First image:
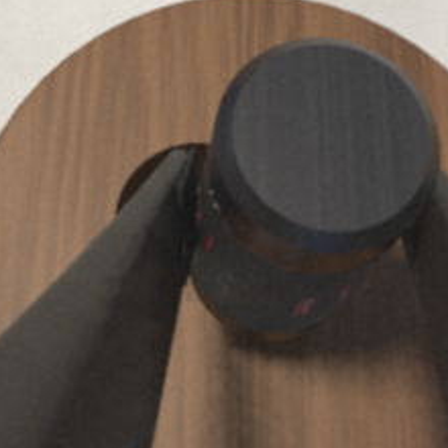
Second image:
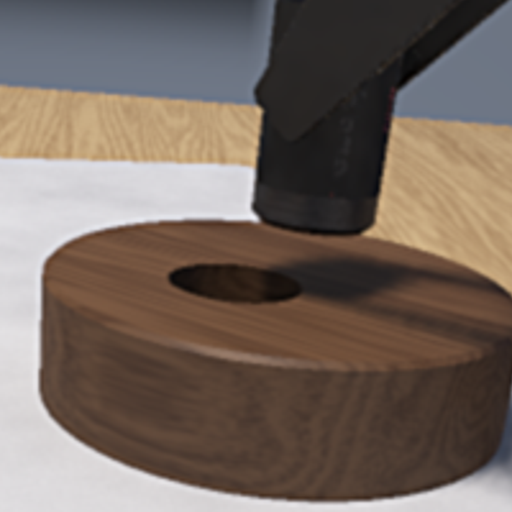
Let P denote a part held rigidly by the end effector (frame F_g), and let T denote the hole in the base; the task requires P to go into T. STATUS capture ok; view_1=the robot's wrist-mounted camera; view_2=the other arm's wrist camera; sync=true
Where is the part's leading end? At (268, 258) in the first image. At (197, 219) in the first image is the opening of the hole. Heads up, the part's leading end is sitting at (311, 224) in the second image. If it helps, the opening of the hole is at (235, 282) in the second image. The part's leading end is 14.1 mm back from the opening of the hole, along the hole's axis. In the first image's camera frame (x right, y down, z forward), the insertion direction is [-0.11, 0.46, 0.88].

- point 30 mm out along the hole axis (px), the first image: (203, 164)
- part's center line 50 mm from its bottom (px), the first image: (320, 156)
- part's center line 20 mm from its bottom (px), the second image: (324, 134)
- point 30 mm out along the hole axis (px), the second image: (248, 149)
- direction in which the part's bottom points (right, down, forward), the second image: [-0.10, 0.92, 0.37]
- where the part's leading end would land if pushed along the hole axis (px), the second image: (304, 283)
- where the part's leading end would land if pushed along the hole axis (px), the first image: (260, 278)
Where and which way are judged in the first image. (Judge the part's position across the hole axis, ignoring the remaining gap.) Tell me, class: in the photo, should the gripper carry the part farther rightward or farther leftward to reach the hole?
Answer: It should carry it farther leftward.
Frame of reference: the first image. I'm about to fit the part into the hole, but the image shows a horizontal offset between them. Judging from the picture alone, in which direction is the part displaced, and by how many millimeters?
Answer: Right, 14.3 mm.
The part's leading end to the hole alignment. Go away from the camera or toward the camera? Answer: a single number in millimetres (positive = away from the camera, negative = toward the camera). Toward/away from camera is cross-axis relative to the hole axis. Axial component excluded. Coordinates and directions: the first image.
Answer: 8.3
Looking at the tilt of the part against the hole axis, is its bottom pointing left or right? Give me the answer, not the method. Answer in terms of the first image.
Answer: left
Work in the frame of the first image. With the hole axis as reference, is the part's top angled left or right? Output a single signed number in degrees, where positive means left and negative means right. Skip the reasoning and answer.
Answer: -1.8
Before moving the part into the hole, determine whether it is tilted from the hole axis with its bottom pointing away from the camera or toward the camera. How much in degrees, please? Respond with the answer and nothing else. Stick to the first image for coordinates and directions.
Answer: toward, 0.7°
